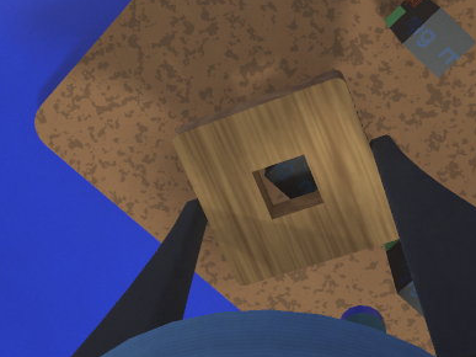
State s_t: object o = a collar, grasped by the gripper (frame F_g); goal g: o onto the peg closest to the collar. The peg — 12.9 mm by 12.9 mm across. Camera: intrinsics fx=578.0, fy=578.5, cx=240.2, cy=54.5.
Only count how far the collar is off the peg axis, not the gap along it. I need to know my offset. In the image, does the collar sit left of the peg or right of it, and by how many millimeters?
Left of it, 2.6 mm
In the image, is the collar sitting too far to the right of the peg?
No
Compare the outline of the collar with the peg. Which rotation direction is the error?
Clockwise
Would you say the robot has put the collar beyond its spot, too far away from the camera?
No
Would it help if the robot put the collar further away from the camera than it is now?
Yes
